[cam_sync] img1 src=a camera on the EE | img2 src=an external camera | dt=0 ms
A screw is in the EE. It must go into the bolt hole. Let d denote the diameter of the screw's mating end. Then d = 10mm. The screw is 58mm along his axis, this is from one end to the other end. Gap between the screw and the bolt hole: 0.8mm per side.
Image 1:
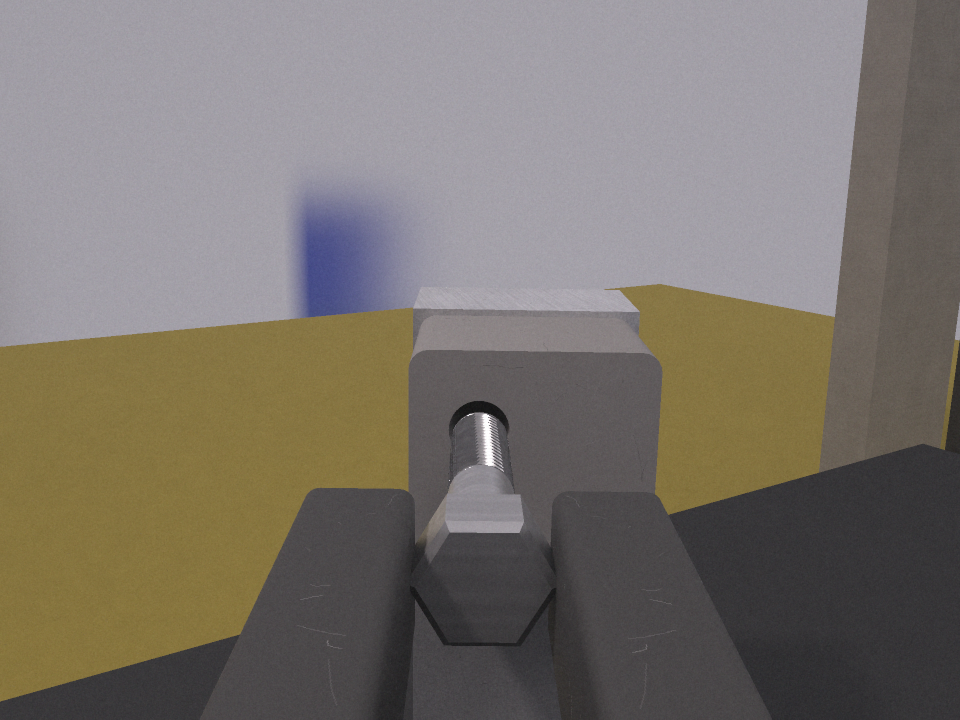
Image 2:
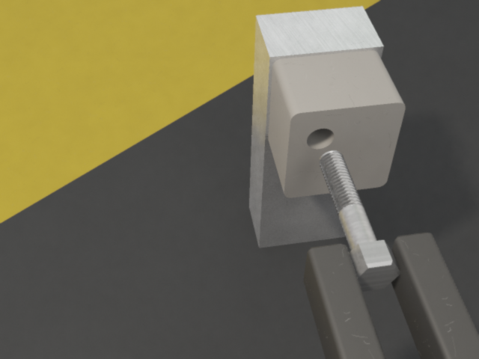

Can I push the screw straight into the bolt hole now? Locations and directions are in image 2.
No. Move the screw 1 mm left and 3 mm away from the camera. Then slide it straight in.

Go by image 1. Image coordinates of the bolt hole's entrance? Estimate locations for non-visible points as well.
(479, 430)

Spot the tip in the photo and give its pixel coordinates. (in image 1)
(479, 438)

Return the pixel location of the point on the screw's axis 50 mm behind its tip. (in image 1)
(482, 558)

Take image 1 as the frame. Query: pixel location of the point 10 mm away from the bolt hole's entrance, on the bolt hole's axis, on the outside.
(479, 446)

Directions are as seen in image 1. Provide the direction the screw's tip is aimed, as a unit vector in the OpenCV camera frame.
[-0.01, -0.22, 0.98]

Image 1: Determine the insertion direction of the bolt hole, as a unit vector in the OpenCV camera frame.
[-0.01, -0.23, 0.97]

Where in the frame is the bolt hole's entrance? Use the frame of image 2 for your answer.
(320, 138)

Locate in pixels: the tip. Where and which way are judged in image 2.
(330, 159)

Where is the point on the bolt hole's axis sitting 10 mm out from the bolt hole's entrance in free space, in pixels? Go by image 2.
(326, 155)

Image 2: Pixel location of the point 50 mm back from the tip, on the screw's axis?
(369, 259)

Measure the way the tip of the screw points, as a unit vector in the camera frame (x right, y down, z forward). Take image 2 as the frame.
[-0.17, -0.71, 0.68]

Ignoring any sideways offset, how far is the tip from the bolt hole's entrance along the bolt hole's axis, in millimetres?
15 mm

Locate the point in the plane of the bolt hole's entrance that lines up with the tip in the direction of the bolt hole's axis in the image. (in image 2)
(321, 133)

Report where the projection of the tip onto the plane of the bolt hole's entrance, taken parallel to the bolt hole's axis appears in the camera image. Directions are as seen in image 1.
(479, 414)

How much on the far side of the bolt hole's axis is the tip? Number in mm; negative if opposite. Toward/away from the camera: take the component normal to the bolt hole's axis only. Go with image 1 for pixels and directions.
-3

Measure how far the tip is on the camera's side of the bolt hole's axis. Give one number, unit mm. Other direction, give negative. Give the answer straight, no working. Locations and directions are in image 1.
3
